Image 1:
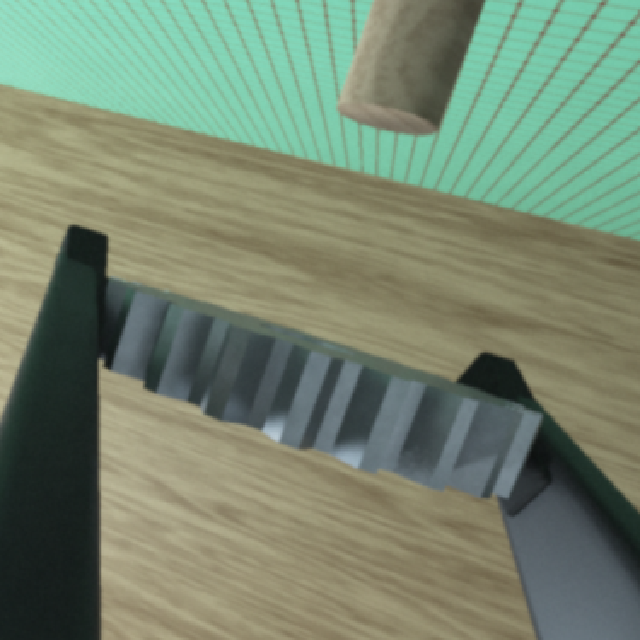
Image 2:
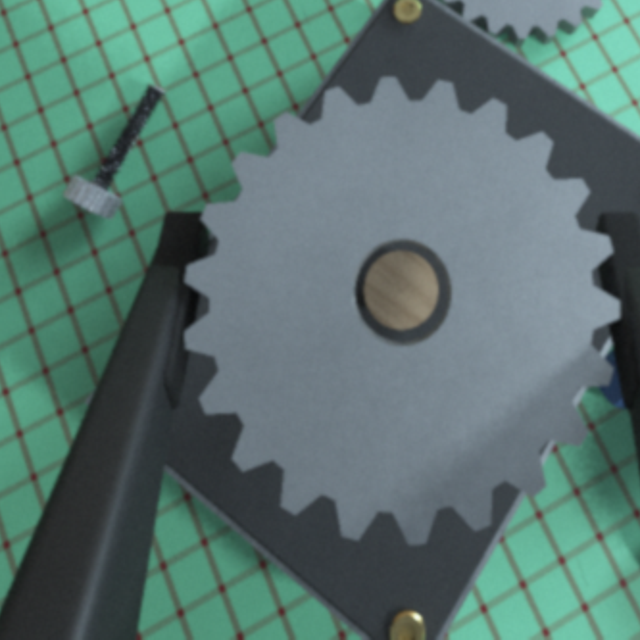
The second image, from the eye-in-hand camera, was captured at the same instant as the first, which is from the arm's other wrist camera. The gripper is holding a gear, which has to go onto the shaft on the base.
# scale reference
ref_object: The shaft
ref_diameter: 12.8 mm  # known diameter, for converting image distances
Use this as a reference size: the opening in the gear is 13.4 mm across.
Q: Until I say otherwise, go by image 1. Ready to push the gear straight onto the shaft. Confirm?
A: Yes. It's lined up and straight, so slide it straight on.
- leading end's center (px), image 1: (307, 338)
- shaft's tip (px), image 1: (385, 119)
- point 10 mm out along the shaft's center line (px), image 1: (358, 195)
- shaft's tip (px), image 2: (401, 289)
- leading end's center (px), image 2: (401, 291)
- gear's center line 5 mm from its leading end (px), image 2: (401, 291)
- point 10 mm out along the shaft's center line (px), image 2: (401, 289)
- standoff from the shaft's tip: 30 mm
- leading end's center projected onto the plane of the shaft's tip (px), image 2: (401, 289)
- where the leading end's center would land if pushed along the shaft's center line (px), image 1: (385, 119)
